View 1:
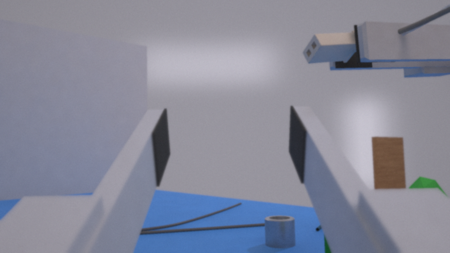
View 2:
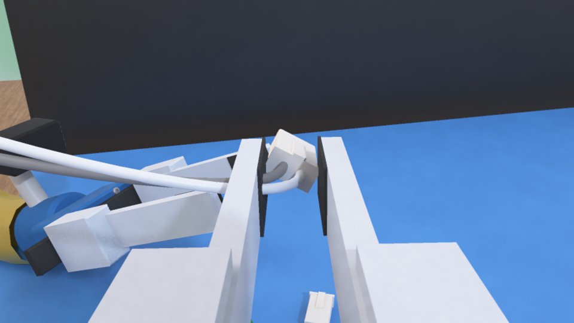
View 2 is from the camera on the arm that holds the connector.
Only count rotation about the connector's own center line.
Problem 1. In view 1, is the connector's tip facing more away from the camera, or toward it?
Toward
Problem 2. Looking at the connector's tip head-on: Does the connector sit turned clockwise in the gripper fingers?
No
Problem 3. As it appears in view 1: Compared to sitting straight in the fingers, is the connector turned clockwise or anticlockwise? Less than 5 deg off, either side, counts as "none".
Anticlockwise
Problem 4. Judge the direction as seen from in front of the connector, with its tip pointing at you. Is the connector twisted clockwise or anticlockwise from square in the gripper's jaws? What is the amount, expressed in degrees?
Anticlockwise, 29 deg
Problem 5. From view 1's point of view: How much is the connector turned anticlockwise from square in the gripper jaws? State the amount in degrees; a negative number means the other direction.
29
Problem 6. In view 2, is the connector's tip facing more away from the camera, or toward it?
Away
